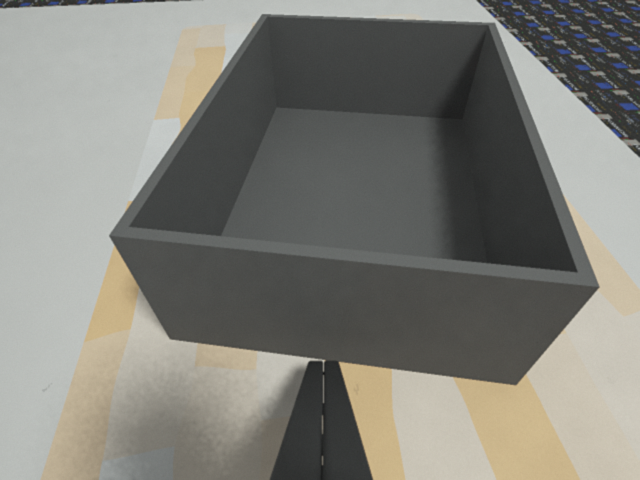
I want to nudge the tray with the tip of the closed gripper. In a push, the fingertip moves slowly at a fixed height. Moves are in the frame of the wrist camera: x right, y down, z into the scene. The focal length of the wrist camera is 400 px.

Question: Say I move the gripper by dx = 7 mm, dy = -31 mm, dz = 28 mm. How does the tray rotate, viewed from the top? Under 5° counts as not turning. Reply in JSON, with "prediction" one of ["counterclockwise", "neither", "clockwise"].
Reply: {"prediction": "neither"}

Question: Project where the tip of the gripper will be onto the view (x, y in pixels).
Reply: (341, 266)
